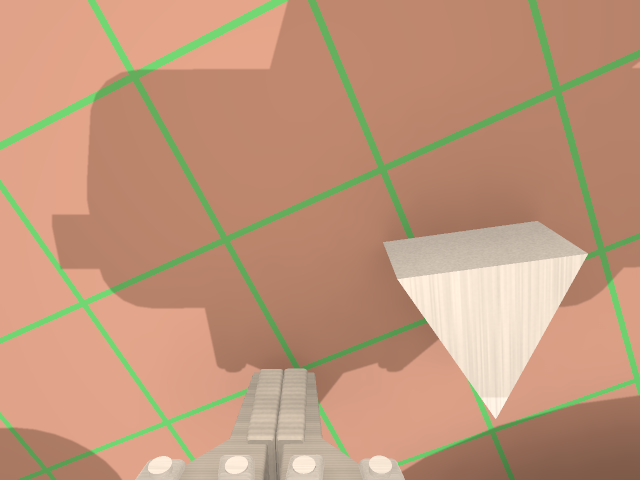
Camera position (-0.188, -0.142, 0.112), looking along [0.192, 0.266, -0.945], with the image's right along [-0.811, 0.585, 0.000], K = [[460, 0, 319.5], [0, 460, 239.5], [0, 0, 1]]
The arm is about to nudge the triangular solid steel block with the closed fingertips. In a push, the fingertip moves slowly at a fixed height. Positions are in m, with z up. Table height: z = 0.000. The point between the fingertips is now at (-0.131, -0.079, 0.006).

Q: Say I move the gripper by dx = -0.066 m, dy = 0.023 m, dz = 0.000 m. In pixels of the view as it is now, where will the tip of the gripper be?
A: (538, 338)

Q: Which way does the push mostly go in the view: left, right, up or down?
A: right

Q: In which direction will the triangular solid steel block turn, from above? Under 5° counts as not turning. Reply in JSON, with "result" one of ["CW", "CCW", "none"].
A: {"result": "CCW"}

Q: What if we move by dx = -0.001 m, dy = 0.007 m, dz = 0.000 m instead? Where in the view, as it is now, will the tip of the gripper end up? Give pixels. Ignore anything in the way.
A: (304, 414)
